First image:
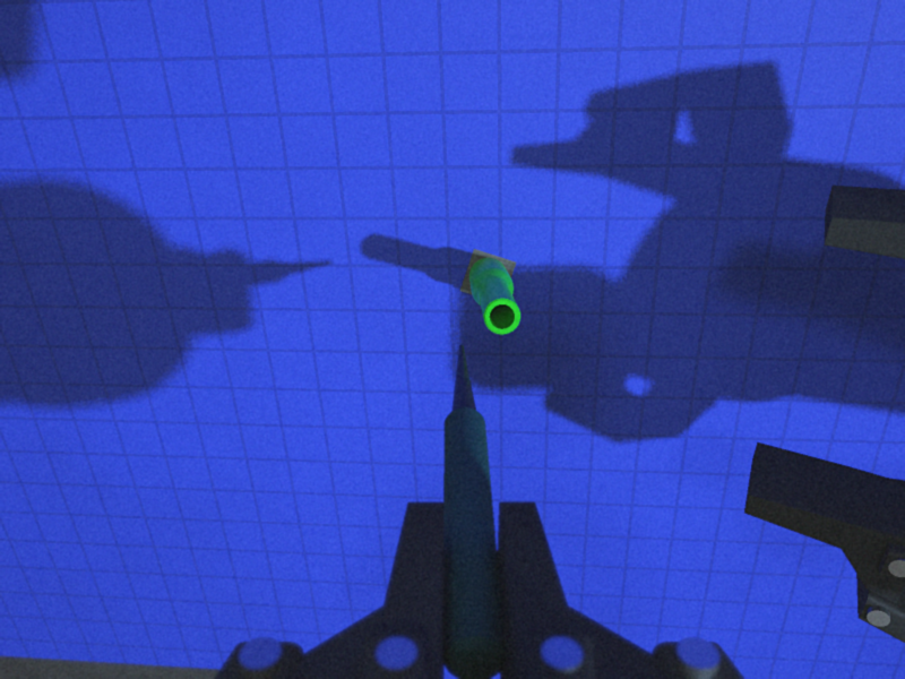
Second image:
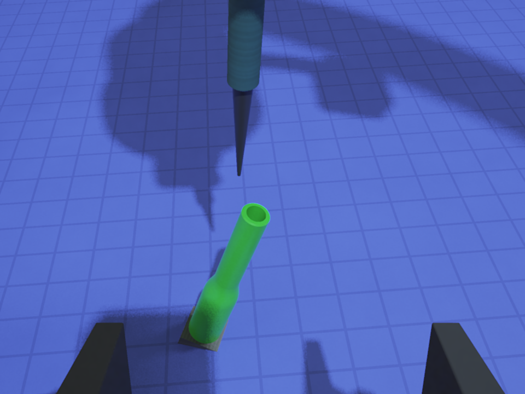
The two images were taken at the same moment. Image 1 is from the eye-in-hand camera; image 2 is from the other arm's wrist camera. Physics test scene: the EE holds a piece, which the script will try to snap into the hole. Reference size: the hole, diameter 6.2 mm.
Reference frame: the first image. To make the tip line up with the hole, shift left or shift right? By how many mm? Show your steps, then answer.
Tip at (461, 346), hole at (502, 316)
Gap along the axis ≈ 4.9 mm
Pushed straight in, it lands at (460, 342)
Its miss has a component of 41.0 px left
Scale that way ≈ 4.06 px/mm
Offset = 41.0 / 4.06 = 10.1 mm
=> 10.1 mm right
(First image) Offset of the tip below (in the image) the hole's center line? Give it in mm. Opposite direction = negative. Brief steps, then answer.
Tip at (461, 346), hole at (502, 316)
Gap along the axis ≈ 4.9 mm
Pushed straight in, it lands at (460, 342)
Its miss has a component of 25.7 px toward the bottom of the picture
Scale that way ≈ 3.98 px/mm
Offset = 25.7 / 3.98 = 6.5 mm
=> 6.5
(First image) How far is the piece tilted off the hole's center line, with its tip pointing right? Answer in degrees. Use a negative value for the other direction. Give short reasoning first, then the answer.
Tip at (461, 346)
50 mm back along its center line: (466, 468)
If it were straight, that would be at (465, 411)
The difference has a component of 1.8 px right
At about 5.56 px/mm, that's 1.8 / 5.56 = 0.3 mm
Its tail end leans asin(0.3 / 50) = 0° that way
=> 0
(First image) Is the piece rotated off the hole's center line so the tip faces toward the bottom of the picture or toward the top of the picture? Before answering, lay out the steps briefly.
Tip at (461, 346)
50 mm back along its center line: (466, 468)
If it were straight, that would be at (465, 411)
The difference has a component of 60.2 px toward the bottom of the picture
At about 5.27 px/mm, that's 60.2 / 5.27 = 11.4 mm
Its tail end leans asin(11.4 / 50) = 13° that way, so its tip points toward the top of the picture
=> Up
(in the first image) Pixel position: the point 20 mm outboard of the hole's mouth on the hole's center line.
(508, 333)
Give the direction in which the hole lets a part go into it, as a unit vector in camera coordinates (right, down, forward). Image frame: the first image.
[0.00, -0.22, 0.98]
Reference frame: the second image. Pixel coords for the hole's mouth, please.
(256, 213)
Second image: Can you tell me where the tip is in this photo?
(238, 174)
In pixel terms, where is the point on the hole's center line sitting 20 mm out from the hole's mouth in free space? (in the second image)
(276, 168)
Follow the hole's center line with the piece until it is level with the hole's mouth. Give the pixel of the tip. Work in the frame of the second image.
(234, 185)
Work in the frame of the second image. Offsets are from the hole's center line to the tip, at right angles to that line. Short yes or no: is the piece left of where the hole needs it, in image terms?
Yes
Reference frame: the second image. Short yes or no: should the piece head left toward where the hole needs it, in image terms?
No
